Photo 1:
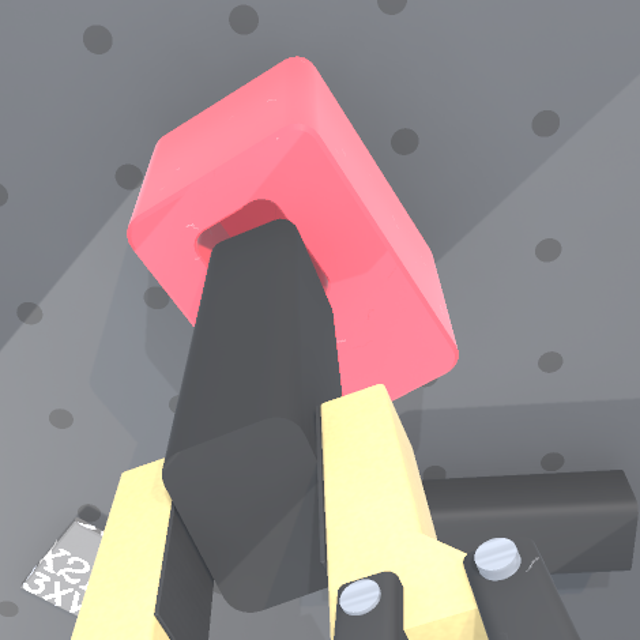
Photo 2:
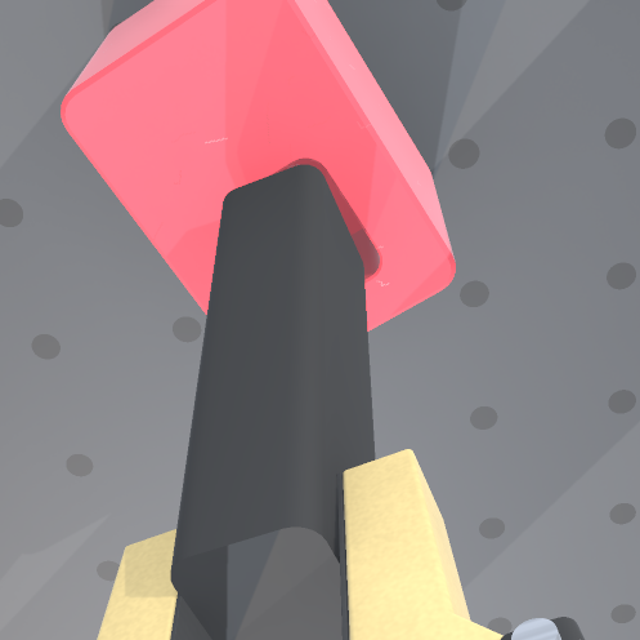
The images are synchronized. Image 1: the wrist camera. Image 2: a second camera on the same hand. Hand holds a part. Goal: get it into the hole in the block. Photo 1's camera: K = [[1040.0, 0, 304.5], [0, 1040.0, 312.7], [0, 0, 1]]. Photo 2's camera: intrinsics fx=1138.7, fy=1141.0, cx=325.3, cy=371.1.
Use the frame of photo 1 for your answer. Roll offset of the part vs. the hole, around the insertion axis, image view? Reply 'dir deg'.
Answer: cw 10
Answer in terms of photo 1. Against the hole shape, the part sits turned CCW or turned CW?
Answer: CW
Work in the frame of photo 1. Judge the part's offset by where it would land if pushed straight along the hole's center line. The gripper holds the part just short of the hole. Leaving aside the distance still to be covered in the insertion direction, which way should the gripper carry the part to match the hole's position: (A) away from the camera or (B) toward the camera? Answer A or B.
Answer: B
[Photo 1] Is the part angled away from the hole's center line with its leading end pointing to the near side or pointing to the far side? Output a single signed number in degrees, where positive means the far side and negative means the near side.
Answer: 8
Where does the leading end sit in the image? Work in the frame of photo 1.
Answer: [272, 286]
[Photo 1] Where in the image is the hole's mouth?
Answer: [263, 266]
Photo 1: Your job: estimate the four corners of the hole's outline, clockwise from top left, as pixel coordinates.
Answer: [188, 240], [267, 193], [335, 291], [258, 333]
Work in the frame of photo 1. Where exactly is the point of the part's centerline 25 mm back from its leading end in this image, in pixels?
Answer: [270, 329]
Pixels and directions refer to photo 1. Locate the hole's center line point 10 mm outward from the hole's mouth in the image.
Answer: [262, 287]
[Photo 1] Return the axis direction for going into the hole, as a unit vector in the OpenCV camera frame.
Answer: [-0.01, -0.49, 0.87]
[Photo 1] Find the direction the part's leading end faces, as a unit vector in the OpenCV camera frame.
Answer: [-0.01, -0.36, 0.93]
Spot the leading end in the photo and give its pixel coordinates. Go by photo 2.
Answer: [294, 237]
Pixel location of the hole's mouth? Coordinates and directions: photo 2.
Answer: [306, 238]
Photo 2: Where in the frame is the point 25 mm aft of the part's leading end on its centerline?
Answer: [292, 310]
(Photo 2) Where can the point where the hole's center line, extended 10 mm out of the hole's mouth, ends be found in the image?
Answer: [305, 258]
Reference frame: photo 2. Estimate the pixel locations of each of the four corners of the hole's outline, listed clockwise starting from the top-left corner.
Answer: [222, 207], [312, 152], [388, 267], [300, 317]
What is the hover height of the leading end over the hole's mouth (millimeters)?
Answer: 5.3
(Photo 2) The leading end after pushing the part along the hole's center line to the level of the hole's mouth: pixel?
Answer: [295, 227]
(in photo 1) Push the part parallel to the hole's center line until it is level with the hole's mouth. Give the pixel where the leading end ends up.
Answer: [273, 275]
